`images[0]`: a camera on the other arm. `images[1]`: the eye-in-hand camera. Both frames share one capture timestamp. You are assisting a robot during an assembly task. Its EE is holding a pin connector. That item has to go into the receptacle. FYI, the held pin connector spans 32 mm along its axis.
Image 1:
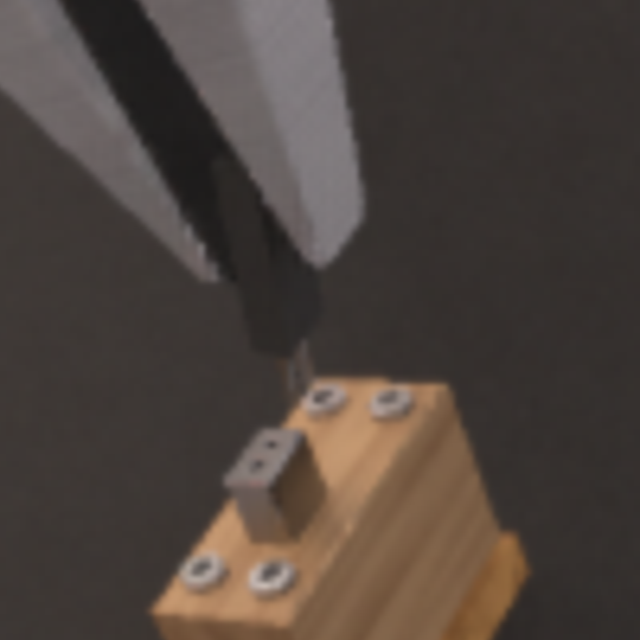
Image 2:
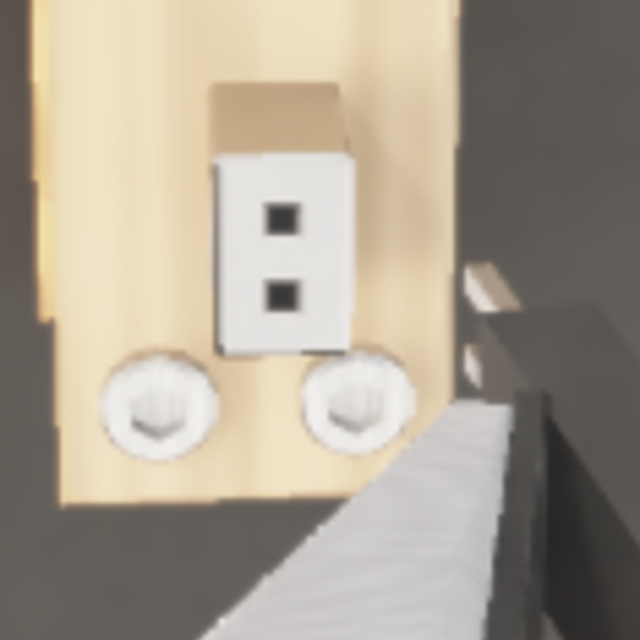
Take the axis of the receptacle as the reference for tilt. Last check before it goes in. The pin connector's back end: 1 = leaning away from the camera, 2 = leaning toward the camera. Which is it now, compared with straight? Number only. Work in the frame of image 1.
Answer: 2
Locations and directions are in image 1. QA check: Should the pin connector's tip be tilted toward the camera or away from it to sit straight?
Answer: The tip should be tilted 6° toward the camera.
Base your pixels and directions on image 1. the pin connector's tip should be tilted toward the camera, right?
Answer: yes
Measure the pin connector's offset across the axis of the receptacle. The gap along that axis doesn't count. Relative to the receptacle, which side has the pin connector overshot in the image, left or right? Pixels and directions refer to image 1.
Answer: Right
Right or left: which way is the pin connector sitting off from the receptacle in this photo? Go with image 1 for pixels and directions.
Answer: right
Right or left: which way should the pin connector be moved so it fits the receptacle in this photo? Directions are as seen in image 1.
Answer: left
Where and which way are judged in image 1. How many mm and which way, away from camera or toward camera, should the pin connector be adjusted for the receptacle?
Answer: 4 mm away from the camera.
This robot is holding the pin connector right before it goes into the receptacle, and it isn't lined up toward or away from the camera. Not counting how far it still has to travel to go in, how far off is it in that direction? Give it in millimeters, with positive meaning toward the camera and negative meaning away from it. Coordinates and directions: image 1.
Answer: +4 mm
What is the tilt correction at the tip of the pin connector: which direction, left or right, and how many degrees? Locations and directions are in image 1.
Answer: Right, 8°
